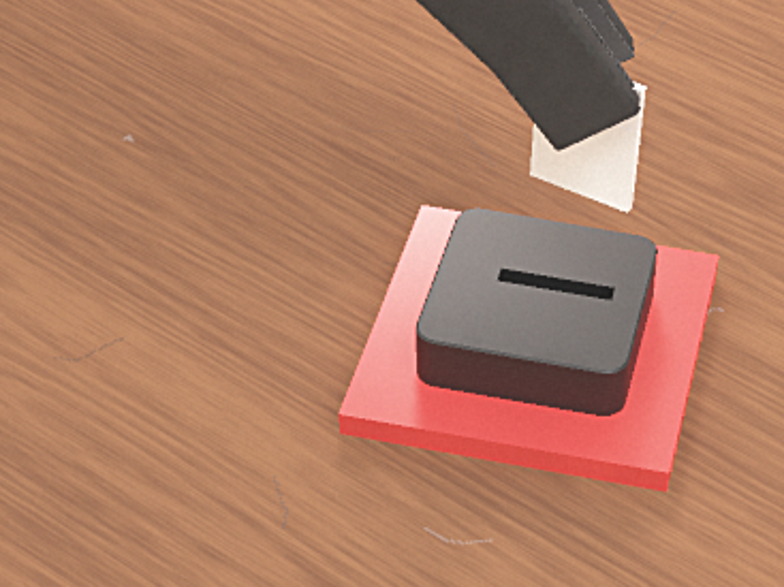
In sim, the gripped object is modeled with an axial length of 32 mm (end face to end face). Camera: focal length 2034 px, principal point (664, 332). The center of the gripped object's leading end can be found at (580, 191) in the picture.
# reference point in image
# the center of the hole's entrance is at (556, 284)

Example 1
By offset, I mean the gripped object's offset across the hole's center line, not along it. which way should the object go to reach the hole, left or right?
left
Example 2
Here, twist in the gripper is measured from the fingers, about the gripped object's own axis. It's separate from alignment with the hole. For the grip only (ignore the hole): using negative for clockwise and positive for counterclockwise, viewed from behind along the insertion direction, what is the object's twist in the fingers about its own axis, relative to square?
-31°
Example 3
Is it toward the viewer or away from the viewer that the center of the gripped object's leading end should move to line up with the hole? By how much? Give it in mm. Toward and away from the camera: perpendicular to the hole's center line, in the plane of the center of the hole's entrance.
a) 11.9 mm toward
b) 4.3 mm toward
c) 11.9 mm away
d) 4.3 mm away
b
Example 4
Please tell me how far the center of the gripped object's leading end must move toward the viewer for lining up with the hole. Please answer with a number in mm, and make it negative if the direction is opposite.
4.3
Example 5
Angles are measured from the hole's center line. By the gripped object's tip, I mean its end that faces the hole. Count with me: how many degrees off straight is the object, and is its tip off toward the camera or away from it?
3 degrees, toward the camera.
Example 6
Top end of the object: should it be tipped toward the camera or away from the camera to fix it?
toward
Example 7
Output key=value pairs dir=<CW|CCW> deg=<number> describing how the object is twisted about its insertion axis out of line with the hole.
dir=CW deg=16
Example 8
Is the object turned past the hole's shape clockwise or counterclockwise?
clockwise
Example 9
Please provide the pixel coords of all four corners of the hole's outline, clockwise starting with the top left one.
(501, 268), (615, 287), (611, 300), (496, 280)
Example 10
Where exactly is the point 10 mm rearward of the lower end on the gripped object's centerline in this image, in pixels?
(584, 155)
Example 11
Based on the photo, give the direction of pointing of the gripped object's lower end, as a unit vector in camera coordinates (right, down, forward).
[-0.10, 0.75, 0.66]
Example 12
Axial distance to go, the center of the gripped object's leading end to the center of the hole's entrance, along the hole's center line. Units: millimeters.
23.9 mm
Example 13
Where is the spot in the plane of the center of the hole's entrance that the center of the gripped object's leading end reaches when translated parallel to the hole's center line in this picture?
(576, 272)
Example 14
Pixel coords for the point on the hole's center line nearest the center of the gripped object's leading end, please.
(559, 203)
